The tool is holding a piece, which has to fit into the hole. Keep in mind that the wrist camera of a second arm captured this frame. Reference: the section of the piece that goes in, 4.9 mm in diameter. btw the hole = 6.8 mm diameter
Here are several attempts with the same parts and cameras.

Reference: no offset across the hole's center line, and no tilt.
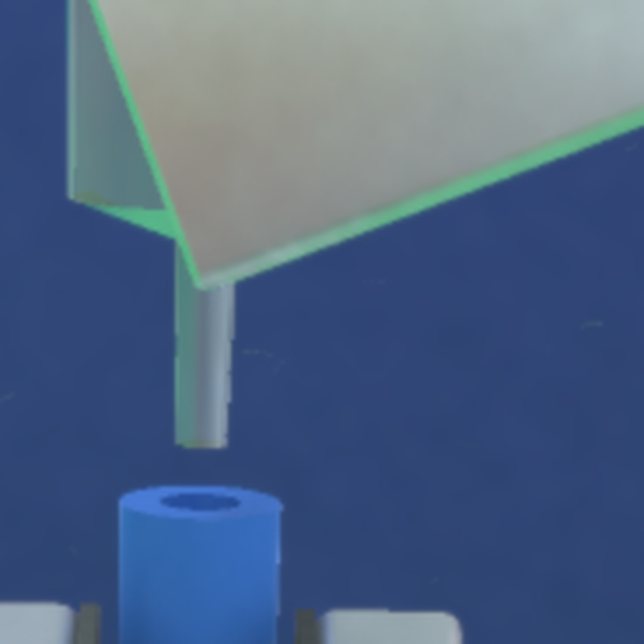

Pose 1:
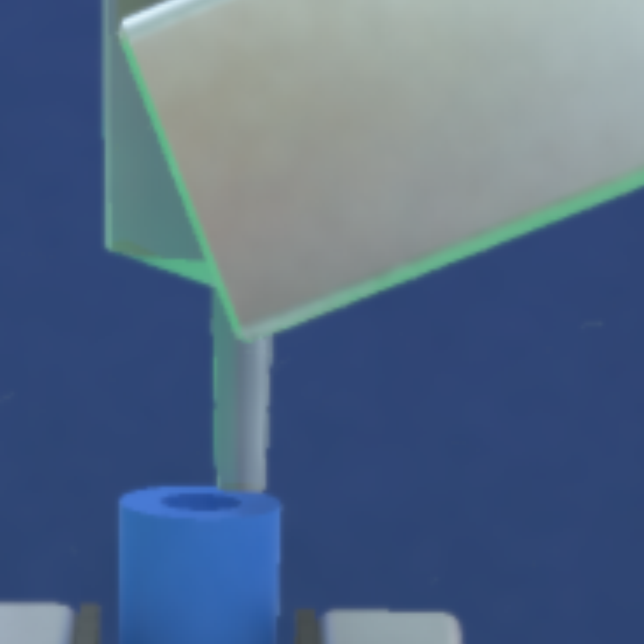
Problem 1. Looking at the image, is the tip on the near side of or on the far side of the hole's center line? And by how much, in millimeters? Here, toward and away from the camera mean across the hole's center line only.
0.2 mm to the near side

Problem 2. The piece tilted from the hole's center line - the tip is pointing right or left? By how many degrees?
1.1° right
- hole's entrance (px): [200, 501]
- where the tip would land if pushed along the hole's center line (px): [240, 503]
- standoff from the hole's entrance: 1.3 mm

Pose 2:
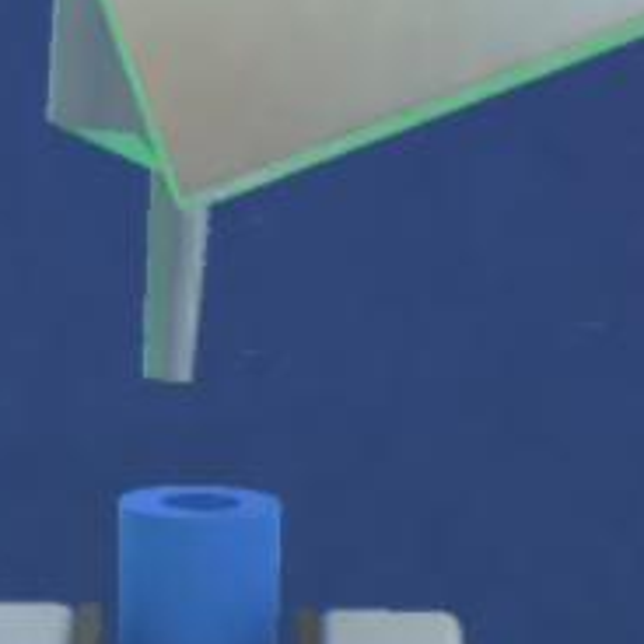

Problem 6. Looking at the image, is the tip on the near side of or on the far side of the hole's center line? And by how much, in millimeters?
1.7 mm to the far side

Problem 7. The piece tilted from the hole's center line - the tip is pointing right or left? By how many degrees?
3.3° left
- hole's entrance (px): [200, 501]
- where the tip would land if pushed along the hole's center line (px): [165, 497]
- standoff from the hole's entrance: 9.8 mm

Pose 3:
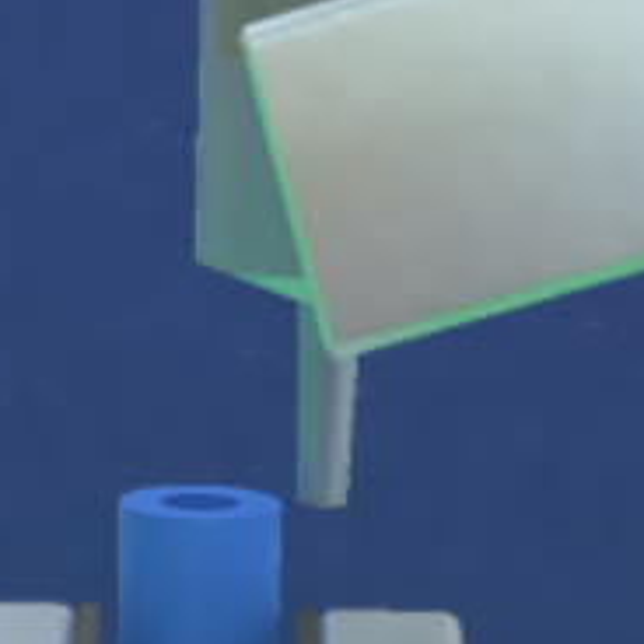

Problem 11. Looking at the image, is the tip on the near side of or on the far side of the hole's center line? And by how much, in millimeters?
0.7 mm to the far side

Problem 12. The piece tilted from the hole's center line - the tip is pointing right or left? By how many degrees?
0.2° left
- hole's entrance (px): [200, 501]
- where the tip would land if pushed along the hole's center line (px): [322, 503]
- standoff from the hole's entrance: 0.2 mm

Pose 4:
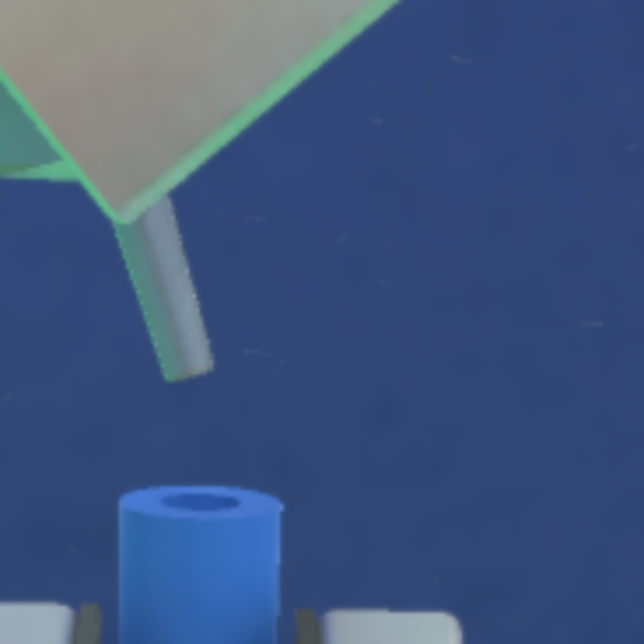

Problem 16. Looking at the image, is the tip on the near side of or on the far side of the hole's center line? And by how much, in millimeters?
2.0 mm to the near side

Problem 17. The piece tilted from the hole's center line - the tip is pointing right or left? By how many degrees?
18.0° right
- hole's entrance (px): [200, 501]
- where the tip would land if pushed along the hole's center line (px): [187, 506]
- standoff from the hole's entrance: 10.7 mm

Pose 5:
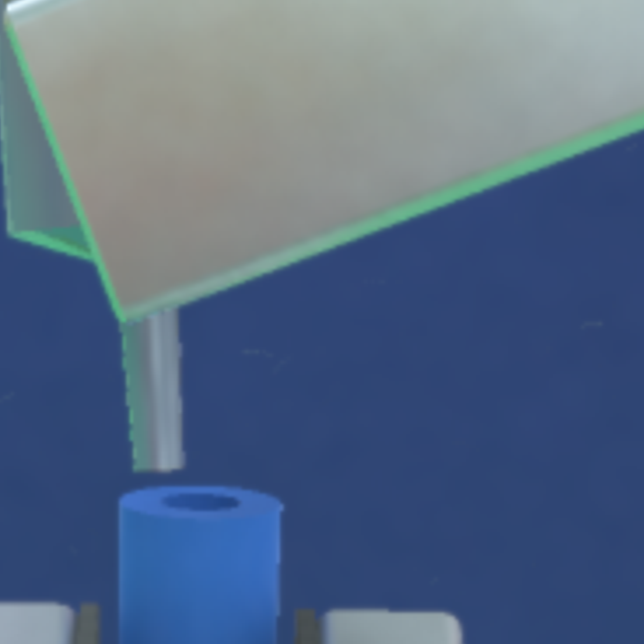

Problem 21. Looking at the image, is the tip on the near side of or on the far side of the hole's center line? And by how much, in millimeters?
0.4 mm to the far side

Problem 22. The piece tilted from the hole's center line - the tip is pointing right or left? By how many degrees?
4.7° right
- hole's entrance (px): [200, 501]
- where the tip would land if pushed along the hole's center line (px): [158, 500]
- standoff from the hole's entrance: 2.5 mm

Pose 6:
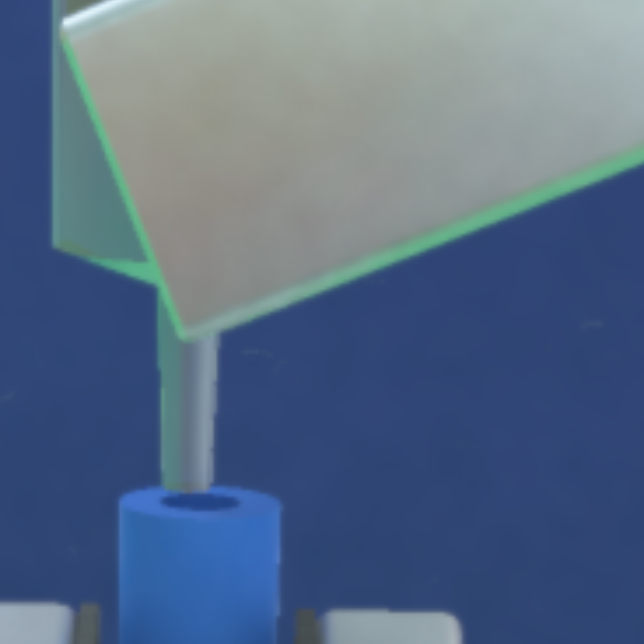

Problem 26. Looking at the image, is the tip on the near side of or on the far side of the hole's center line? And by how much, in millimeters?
0.1 mm to the far side

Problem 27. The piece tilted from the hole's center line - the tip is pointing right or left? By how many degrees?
0.1° right
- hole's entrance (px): [200, 501]
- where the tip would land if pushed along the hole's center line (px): [186, 501]
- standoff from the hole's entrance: 1.2 mm

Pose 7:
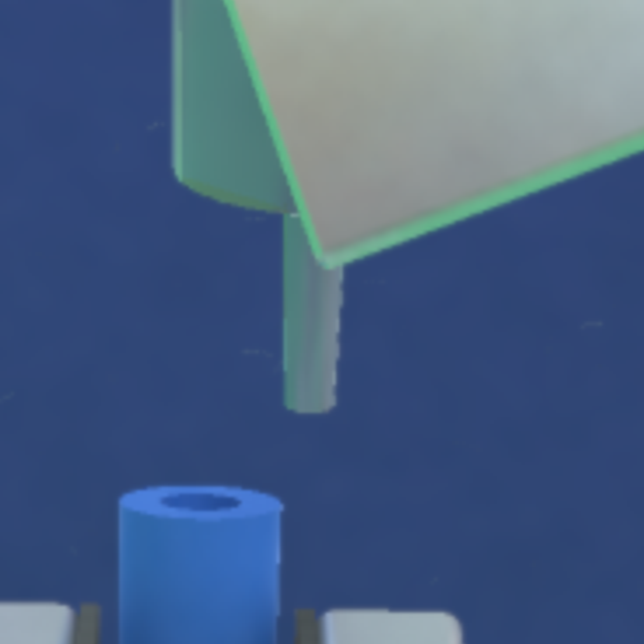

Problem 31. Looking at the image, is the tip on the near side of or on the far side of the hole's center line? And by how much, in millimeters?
0.1 mm to the near side

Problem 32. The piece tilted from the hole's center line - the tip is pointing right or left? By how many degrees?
0.7° right
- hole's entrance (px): [200, 501]
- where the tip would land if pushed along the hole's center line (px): [305, 505]
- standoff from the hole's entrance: 8.2 mm
